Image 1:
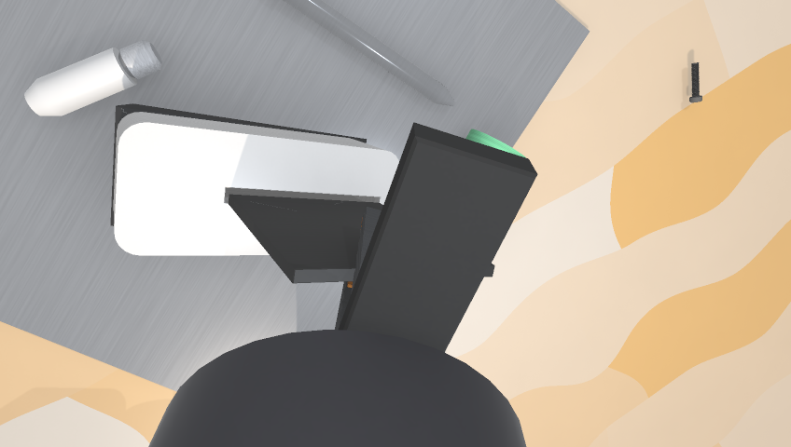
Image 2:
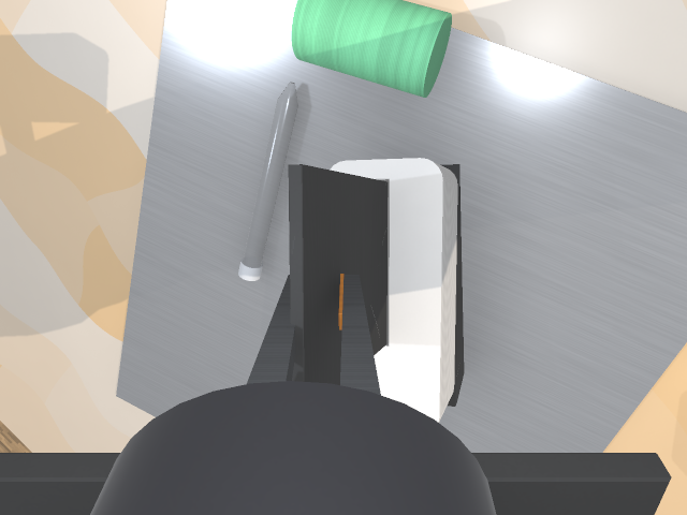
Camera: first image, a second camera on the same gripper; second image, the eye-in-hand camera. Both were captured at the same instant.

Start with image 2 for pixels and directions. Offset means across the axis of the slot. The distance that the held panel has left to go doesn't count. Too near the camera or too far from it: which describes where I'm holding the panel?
Too near the camera.
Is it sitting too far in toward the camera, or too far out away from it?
Too far in toward the camera
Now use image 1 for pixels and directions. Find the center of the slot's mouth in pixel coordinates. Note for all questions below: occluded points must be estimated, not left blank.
(308, 199)
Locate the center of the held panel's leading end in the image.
(309, 203)
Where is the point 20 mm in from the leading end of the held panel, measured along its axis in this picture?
(327, 216)
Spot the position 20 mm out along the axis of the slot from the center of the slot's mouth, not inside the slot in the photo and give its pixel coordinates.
(326, 212)
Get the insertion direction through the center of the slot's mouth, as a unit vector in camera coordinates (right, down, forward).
[-0.48, -0.27, 0.84]
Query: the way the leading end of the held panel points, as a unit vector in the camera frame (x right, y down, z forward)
[-0.48, -0.27, 0.84]
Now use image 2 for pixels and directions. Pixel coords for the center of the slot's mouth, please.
(381, 263)
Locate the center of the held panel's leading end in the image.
(382, 264)
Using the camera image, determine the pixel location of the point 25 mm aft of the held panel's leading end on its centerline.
(363, 270)
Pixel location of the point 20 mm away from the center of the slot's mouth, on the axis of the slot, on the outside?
(365, 268)
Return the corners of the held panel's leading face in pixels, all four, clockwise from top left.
(378, 182), (388, 181), (387, 344), (377, 343)
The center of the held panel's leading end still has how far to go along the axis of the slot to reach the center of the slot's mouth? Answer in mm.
1.4 mm
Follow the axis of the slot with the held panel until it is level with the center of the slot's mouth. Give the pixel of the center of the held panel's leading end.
(383, 263)
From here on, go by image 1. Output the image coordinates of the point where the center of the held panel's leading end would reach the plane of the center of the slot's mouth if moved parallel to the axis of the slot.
(308, 202)
